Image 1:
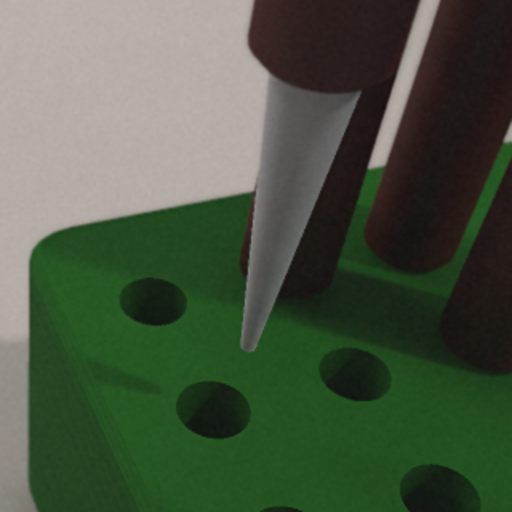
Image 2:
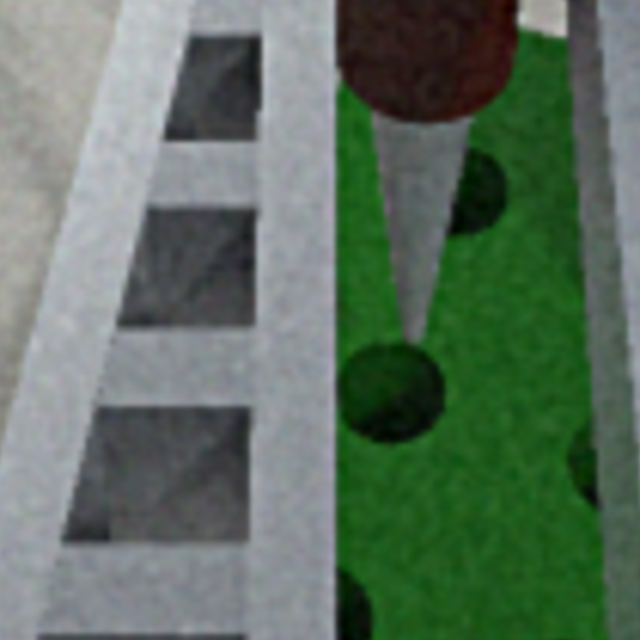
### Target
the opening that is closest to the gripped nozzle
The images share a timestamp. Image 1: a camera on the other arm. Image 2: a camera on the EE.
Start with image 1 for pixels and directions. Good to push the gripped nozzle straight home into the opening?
Not yet. Shift the gripped nozzle 2 mm to the left. Then slide it straight in.
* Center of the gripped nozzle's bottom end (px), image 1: (247, 346)
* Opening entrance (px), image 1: (213, 409)
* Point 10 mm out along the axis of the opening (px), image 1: (226, 348)
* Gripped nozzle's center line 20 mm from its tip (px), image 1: (286, 193)
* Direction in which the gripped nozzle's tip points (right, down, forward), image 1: [-0.04, 0.65, 0.76]
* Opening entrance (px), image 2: (390, 391)
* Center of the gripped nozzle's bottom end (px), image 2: (412, 332)
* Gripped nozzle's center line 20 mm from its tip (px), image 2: (419, 173)
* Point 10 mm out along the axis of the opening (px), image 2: (392, 319)
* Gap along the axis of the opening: 11 mm
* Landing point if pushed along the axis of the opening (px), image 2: (410, 410)
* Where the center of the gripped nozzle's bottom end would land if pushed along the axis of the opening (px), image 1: (231, 412)
